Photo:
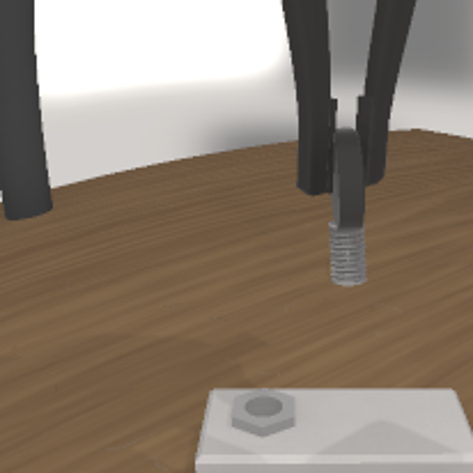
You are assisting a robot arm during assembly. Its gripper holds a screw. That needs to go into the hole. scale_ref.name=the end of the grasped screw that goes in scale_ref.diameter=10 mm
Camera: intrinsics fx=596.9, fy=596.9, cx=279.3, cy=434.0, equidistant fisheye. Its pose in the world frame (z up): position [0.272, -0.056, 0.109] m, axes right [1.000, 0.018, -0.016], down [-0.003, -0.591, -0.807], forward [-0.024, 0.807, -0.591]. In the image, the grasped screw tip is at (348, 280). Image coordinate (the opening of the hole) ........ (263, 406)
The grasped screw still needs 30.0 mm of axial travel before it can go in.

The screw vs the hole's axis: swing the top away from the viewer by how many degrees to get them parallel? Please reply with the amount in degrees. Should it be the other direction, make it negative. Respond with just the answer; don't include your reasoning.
-3.9
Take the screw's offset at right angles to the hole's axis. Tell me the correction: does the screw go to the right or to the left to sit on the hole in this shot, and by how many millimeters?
To the left, 23.2 millimeters
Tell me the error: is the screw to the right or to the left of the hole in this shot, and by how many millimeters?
To the right, 23.2 millimeters
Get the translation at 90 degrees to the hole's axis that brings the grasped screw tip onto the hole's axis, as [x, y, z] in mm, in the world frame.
[-23.6, -17.5, 0.0]
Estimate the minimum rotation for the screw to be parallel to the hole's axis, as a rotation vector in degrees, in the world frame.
[4, 3, 0]
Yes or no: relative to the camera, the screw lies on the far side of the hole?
Yes
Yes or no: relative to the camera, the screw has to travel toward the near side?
Yes
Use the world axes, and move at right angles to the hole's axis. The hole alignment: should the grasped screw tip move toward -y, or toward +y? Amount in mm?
-y, 17.5 mm
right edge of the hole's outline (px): (282, 406)
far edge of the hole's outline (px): (264, 396)
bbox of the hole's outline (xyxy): [244, 396, 282, 417]
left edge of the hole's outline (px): (244, 406)
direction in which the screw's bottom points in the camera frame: [0.07, 0.84, 0.53]
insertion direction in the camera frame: [0.02, 0.81, 0.59]
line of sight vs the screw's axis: 72.4°
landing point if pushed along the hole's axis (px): (344, 374)
